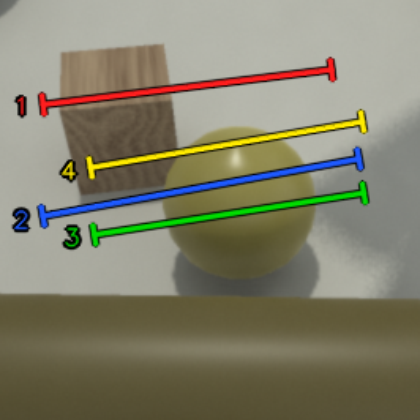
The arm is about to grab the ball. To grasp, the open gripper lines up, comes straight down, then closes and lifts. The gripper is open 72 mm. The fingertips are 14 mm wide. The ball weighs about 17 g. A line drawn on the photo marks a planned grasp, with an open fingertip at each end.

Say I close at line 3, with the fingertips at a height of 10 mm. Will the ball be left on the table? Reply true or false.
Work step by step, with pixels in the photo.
Open fingertips: [94, 234] and [363, 192]
Way in: clear.
The fingers overlap it by 28 mm from their tips.
Width at the pads: 37 mm
Once gripped, the pads press on it head-on.
Weight: about 17 g
Center of mass: [240, 203], 6 mm horizontally from the middle of where it's gripped
The pads can hold that.
Answer: false
